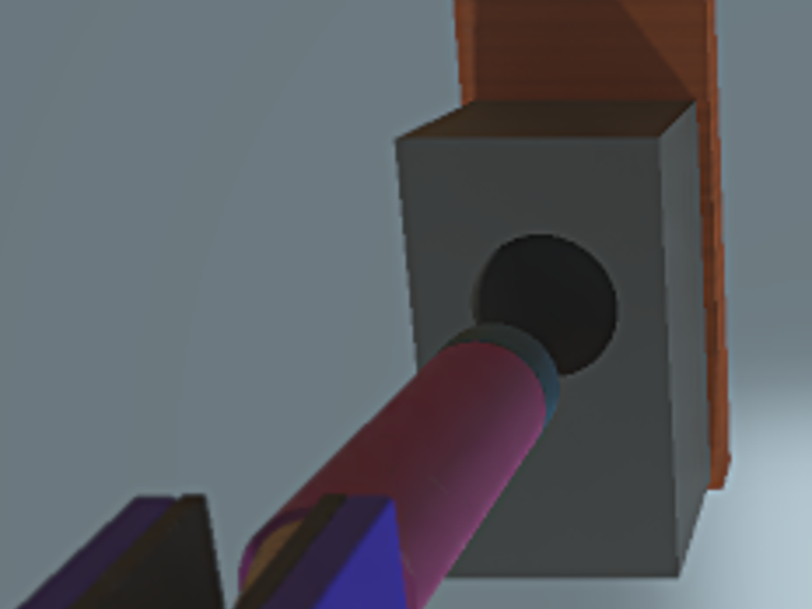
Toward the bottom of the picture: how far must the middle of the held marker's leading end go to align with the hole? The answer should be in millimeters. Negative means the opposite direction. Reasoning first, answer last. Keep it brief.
Leading end at (498, 382), hole at (544, 306)
Gap along the axis ≈ 27.6 mm
Pushed straight in, it lands at (546, 324)
Its miss has a component of 17.5 px toward the bottom of the picture
Scale that way ≈ 7.42 px/mm
Offset = 17.5 / 7.42 = 2.4 mm
So: -2.4
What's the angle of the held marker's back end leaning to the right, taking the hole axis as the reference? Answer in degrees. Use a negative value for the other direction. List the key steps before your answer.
Leading end at (498, 382)
30 mm back along its center line: (430, 465)
If it were straight, that would be at (430, 466)
The difference has a component of 0.5 px to the left
At about 10.1 px/mm, that's 0.5 / 10.1 = 0.0 mm
Its back end leans asin(0.0 / 30) = 0° that way
So: 0
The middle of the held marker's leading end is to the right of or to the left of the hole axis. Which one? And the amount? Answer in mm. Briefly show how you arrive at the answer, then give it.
Leading end at (498, 382), hole at (544, 306)
Gap along the axis ≈ 27.6 mm
Pushed straight in, it lands at (546, 324)
Its miss has a component of 0.3 px to the right
Scale that way ≈ 7.59 px/mm
Offset = 0.3 / 7.59 = 0.0 mm
So: 0.0 mm
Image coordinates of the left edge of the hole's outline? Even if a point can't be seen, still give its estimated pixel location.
(471, 306)
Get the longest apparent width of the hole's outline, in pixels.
150 px
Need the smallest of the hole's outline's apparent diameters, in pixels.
139 px
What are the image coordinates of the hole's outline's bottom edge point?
(549, 377)
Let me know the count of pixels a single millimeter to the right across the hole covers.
7.6
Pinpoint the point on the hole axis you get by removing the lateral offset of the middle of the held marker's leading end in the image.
(497, 362)
